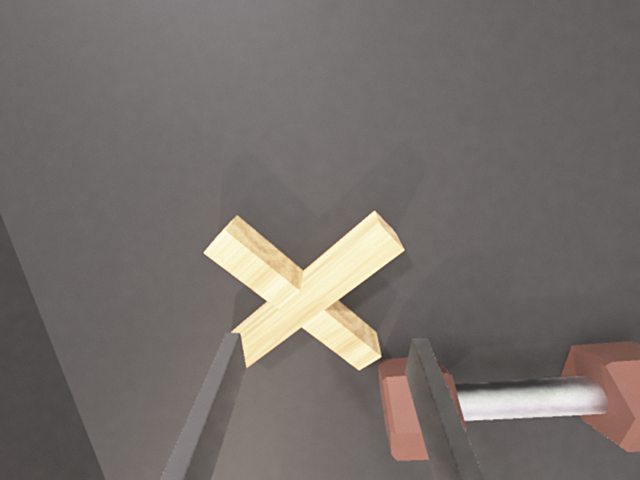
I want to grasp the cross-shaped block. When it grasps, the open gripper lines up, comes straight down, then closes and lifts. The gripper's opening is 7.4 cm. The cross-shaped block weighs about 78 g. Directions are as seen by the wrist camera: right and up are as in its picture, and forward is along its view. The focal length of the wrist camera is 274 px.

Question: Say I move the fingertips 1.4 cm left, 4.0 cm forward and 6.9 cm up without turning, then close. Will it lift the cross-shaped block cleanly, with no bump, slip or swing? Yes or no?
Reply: No
